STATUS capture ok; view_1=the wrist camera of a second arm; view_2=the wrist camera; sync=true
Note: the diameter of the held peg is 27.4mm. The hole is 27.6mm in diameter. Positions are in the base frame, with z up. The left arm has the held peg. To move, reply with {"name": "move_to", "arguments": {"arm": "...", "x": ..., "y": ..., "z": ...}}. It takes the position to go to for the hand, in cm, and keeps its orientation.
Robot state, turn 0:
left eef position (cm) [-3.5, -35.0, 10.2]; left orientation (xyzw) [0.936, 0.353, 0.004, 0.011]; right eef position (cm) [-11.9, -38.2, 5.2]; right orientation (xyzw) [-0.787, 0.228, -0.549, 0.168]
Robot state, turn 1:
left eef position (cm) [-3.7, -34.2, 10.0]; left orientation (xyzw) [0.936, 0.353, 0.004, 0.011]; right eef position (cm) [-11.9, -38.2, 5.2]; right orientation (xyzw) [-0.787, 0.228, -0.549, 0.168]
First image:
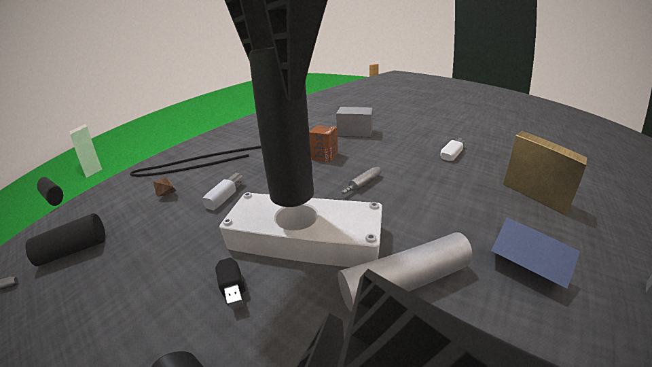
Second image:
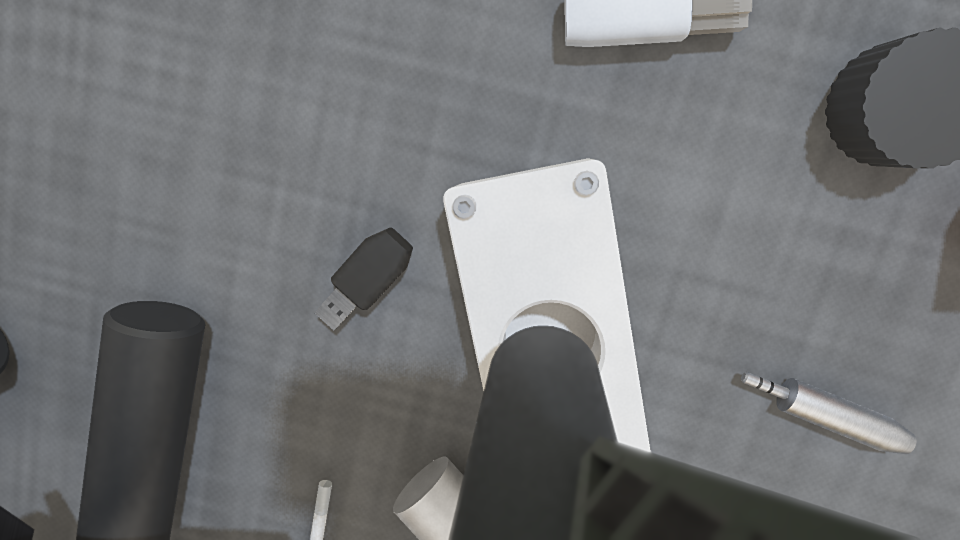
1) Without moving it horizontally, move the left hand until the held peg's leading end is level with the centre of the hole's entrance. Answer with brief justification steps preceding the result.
Now at [-3.7, -34.2, 10.0]
Move by [0.0, 0.0, -1.7]
x: -3.7 + 0.0 = -3.7
y: -34.2 + 0.0 = -34.2
z: 10.0 - 1.7 = 8.3
Answer: {"name": "move_to", "arguments": {"arm": "left", "x": -3.7, "y": -34.2, "z": 8.3}}

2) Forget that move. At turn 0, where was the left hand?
[-3.5, -35.0, 10.2]

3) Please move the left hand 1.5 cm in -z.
{"name": "move_to", "arguments": {"arm": "left", "x": -3.7, "y": -34.2, "z": 8.5}}
